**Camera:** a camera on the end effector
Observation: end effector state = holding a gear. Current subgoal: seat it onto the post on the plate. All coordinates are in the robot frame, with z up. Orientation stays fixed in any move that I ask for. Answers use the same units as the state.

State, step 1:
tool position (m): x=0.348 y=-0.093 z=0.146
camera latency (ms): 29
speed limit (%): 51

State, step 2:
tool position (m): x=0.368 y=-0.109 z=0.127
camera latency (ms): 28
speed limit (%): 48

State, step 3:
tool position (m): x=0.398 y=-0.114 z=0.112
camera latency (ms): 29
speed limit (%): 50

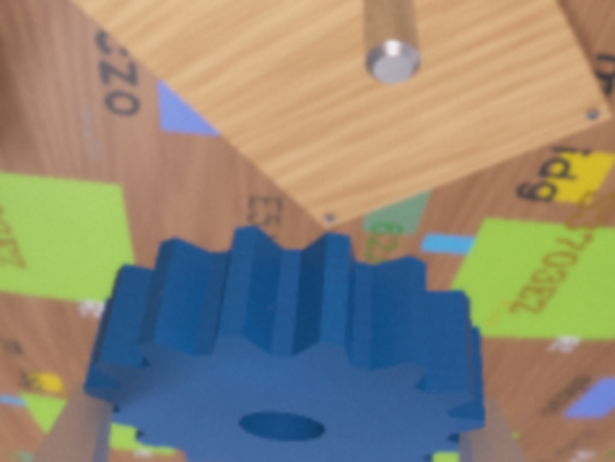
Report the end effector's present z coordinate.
0.112

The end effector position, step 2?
x=0.368 y=-0.109 z=0.127

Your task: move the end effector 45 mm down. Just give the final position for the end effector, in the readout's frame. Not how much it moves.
x=0.398 y=-0.114 z=0.067
